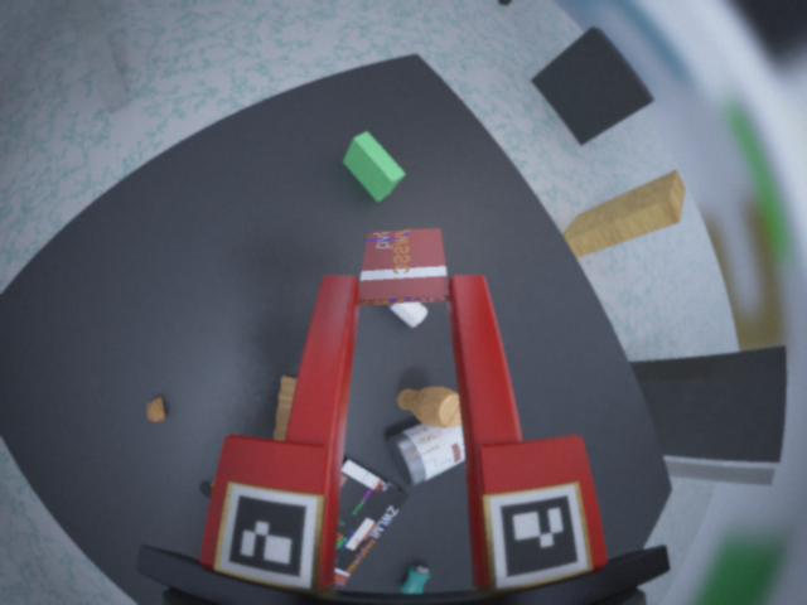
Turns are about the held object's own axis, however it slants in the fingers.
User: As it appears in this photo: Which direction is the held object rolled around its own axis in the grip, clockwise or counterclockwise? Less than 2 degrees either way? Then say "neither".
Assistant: counterclockwise
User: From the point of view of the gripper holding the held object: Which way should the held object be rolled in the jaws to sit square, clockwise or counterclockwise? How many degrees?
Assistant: clockwise, 4.9 degrees
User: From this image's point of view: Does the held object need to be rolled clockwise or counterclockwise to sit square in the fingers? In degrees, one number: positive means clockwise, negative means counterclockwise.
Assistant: 4.9
